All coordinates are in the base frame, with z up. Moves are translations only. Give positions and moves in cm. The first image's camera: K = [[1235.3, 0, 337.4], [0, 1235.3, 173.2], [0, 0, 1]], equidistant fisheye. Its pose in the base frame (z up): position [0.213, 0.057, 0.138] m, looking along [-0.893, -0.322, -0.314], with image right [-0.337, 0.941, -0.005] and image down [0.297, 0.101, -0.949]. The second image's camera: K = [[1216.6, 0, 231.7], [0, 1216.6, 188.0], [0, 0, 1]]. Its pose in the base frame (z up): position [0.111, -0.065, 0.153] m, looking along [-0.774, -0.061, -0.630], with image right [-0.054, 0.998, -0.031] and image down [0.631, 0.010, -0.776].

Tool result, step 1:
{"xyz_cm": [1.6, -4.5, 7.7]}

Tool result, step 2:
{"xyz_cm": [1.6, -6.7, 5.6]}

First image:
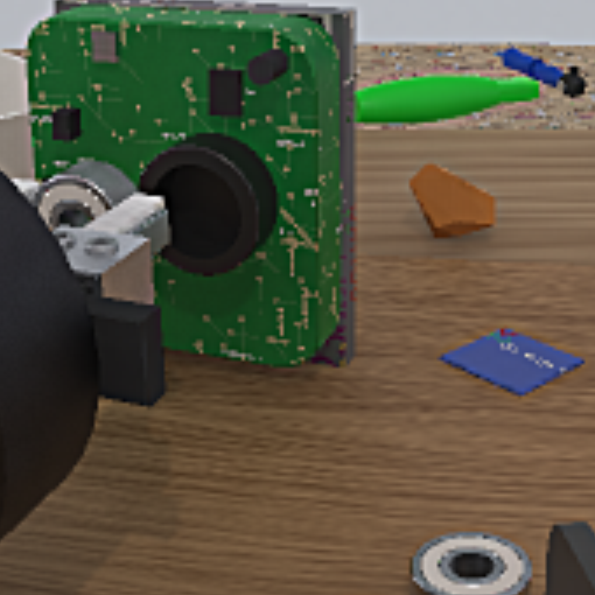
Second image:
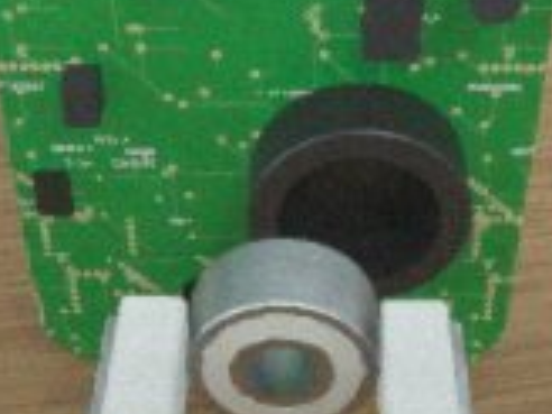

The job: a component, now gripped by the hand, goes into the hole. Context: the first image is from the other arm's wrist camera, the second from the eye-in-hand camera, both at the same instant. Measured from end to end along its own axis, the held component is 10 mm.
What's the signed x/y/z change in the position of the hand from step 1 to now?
[0.0, -2.2, -2.1]
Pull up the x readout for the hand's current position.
1.6 cm
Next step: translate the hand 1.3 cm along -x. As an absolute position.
[0.3, -6.7, 5.6]
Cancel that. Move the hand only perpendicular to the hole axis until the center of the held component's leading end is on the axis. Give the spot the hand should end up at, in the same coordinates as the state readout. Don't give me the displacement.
[1.6, -5.7, 4.8]
